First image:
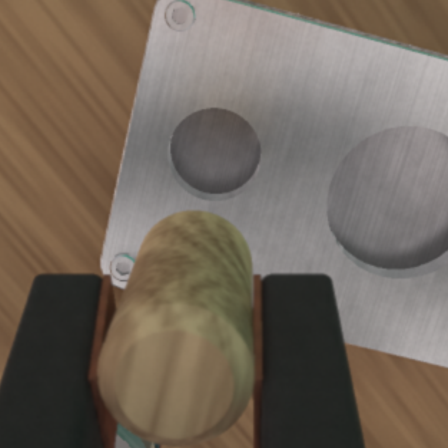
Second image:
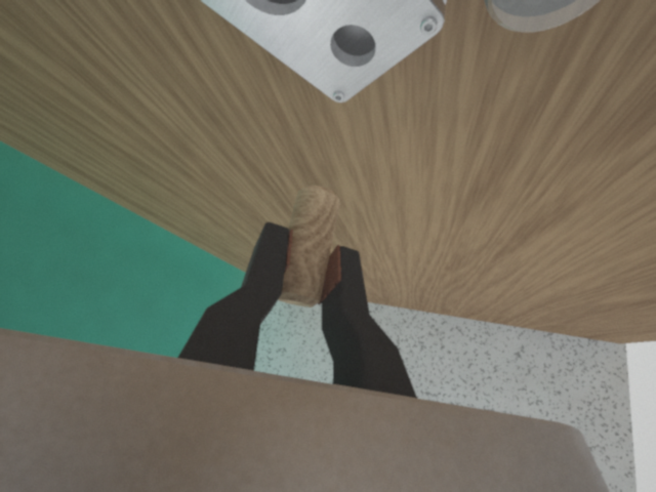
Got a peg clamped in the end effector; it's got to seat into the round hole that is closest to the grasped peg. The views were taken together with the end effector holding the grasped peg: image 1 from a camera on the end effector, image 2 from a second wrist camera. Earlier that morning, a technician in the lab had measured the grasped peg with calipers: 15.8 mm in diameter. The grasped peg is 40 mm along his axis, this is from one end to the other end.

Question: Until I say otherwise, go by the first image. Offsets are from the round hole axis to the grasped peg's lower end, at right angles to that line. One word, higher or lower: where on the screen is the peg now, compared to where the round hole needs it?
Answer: lower
